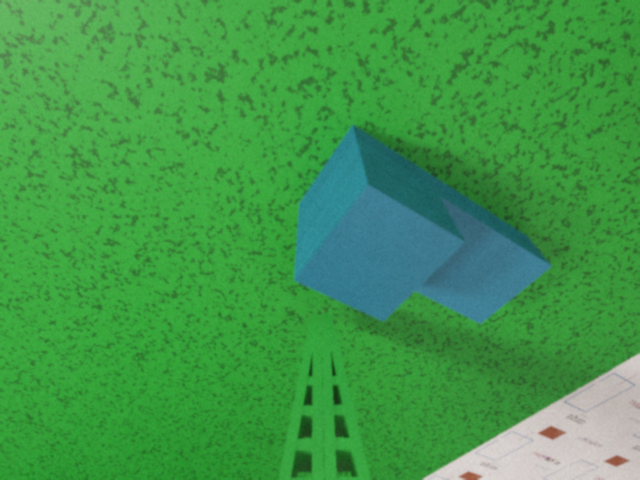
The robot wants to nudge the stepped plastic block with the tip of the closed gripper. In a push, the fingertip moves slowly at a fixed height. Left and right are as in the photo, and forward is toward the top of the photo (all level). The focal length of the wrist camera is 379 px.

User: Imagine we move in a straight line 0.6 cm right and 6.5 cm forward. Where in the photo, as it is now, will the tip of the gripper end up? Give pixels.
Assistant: (341, 168)

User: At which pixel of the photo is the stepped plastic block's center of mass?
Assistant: (408, 234)

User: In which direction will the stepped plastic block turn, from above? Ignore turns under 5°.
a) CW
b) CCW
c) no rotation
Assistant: a

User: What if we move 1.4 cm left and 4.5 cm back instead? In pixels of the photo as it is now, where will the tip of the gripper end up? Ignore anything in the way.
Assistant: (290, 394)

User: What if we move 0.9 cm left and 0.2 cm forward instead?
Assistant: (297, 322)

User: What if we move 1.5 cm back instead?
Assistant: (321, 351)
